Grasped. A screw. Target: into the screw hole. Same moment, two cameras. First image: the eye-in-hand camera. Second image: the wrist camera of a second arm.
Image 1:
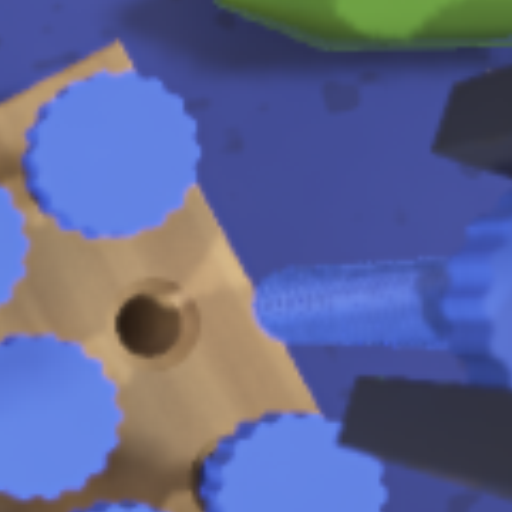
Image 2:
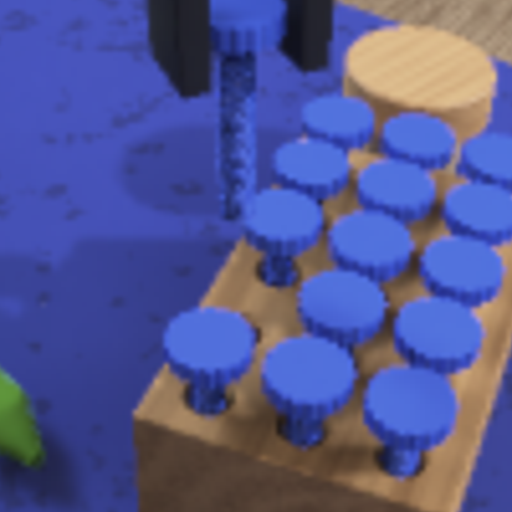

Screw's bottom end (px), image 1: (288, 304)
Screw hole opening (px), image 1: (153, 324)
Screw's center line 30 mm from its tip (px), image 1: (456, 303)
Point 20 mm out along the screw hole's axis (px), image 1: (214, 324)
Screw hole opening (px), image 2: (245, 330)
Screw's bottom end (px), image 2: (237, 213)
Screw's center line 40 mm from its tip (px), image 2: (236, 50)
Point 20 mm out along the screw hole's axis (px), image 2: (247, 267)
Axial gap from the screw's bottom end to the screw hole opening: 36 mm
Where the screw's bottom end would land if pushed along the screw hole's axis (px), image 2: (234, 331)
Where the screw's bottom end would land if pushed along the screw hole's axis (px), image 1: (165, 308)

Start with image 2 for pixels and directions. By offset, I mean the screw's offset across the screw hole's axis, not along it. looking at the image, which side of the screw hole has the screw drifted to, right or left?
left

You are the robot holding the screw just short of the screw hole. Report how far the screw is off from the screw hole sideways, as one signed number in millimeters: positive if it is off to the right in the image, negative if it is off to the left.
-3 mm

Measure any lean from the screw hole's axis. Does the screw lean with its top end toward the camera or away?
away
